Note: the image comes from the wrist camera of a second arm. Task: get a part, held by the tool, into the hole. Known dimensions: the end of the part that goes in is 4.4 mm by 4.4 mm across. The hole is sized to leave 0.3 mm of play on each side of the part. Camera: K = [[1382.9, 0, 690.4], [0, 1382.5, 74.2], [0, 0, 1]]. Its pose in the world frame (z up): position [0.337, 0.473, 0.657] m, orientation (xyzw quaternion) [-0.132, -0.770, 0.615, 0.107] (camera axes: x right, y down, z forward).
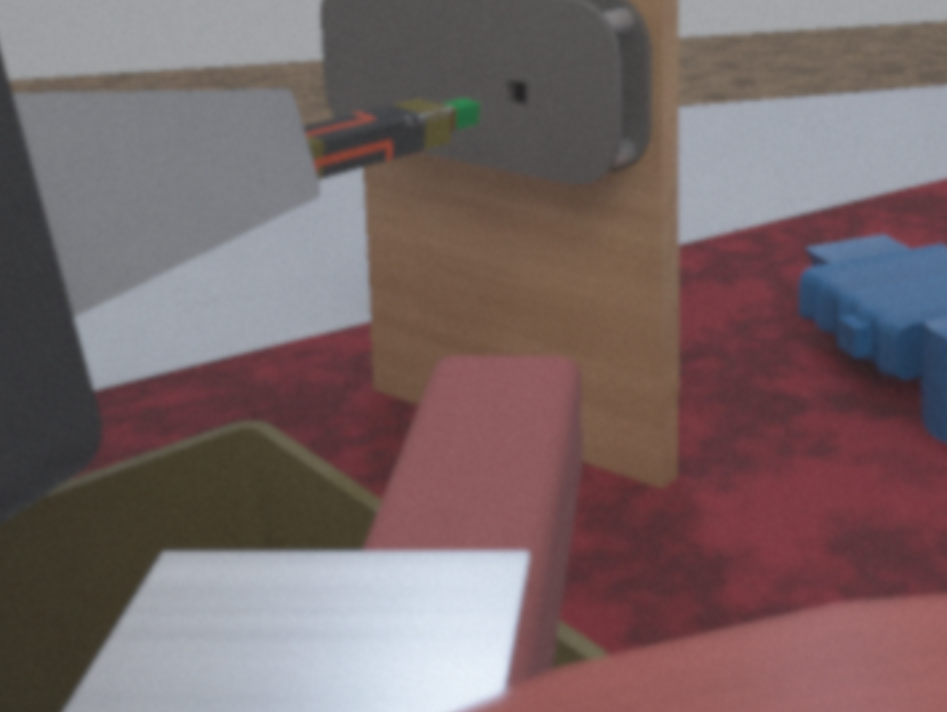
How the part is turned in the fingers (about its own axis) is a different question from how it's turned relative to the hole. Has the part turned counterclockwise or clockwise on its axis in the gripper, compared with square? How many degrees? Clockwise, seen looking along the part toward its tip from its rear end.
Hard to tell from this view: probably between 48 deg clockwise and 9 deg clockwise. A closer look or another angle would help.
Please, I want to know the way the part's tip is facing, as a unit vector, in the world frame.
[-0.79, -0.62, -0.03]
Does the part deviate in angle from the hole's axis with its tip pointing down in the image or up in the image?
Down
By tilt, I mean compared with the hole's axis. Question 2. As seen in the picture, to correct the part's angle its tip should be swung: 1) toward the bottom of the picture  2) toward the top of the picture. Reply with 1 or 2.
2
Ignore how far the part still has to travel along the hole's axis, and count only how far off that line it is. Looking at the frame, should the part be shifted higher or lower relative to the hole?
Higher
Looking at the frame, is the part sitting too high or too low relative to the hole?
Too low
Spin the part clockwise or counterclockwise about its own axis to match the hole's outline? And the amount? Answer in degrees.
Can't tell exactly from this view: somewhere between 18 deg clockwise and 21 deg counterclockwise. I'd look again from closer, or from another side.
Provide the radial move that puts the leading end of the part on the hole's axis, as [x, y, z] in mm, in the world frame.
[0.6, -0.8, 0.5]
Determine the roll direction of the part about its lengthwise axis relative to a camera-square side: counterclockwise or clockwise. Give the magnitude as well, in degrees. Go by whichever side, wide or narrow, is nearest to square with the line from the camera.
Hard to tell from this view: probably between 53 deg clockwise and 15 deg clockwise. A closer look or another angle would help.
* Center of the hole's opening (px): [516, 93]
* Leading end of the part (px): [471, 111]
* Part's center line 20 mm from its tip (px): [398, 129]
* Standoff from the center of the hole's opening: 14.8 mm
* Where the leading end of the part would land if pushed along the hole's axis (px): [520, 96]
